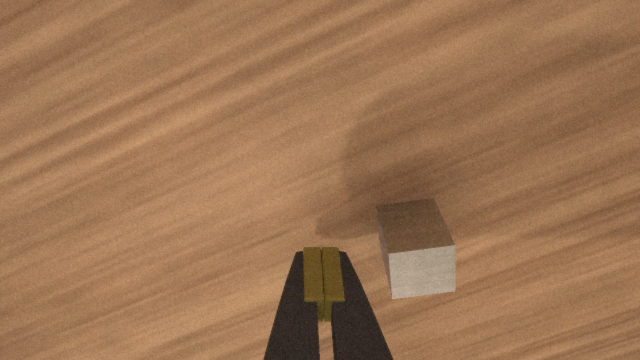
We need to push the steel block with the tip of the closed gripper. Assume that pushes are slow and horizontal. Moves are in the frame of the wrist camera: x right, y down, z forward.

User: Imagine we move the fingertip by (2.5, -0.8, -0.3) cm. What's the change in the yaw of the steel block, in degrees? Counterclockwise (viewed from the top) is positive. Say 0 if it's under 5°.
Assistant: -15

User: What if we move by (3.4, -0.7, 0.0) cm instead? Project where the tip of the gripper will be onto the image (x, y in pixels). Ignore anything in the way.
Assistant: (412, 237)

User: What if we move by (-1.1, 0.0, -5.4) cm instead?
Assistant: (278, 289)
